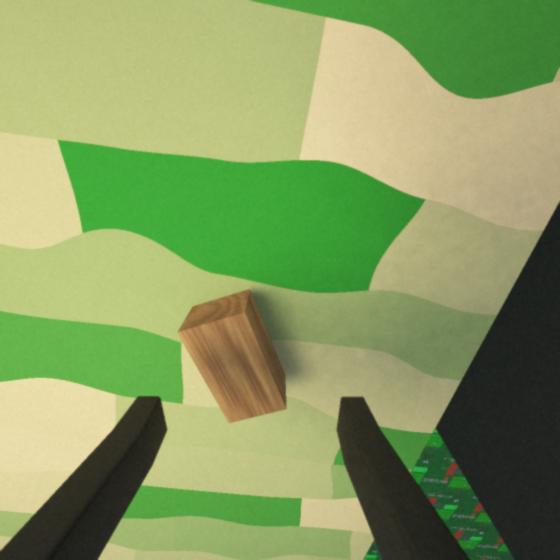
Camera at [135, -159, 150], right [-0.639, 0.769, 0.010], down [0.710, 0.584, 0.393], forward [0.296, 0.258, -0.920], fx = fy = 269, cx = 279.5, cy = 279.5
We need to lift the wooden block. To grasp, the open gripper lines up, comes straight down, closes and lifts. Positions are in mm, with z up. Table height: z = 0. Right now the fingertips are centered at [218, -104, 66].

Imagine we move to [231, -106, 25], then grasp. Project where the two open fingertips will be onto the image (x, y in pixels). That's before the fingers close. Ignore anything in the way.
[177, 364] and [305, 365]

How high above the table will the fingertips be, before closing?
25 mm

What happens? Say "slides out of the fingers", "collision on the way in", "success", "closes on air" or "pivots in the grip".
success

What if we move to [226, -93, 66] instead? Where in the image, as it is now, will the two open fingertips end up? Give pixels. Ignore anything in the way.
[176, 436] and [342, 436]

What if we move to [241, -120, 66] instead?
[106, 427] and [276, 427]

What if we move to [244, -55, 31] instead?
[233, 425] and [353, 425]

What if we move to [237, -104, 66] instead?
[142, 438] and [308, 438]

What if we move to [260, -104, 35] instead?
[147, 410] and [276, 410]

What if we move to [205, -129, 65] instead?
[127, 365] and [316, 365]

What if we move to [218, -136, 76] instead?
[75, 397] and [281, 398]

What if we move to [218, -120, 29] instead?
[164, 342] and [302, 343]
